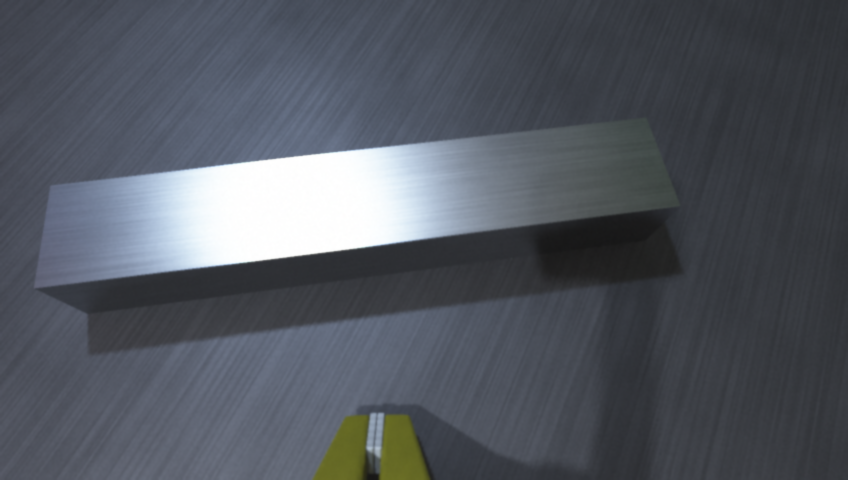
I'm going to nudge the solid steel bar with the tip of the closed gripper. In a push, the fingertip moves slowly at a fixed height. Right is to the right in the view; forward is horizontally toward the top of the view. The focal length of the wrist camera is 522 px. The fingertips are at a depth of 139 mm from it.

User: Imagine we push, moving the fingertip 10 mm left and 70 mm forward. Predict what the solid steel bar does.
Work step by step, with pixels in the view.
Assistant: The push goes from (377, 424) to (356, 193).
In the view, it goes mostly up.
The center of mass is at (369, 215). Projected to the push's height, it's at (371, 225).
The push's line passes left of the center of mass.
Pushing up, left of the center of mass, turns it clockwise.
Answer: It slides, and turns clockwise by about 15° (seen from above).

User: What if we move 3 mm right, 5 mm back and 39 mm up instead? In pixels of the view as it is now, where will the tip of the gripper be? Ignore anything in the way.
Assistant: (380, 438)

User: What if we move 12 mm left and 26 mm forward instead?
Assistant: (339, 327)
